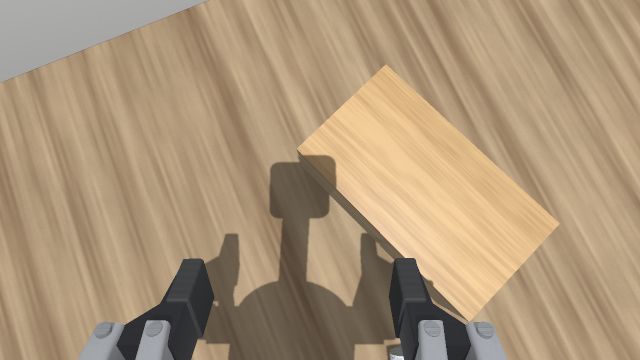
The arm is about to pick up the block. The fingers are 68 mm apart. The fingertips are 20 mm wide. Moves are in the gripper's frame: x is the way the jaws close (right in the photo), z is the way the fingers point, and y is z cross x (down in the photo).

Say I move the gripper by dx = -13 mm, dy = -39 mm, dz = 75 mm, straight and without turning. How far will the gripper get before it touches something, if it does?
About 61 mm
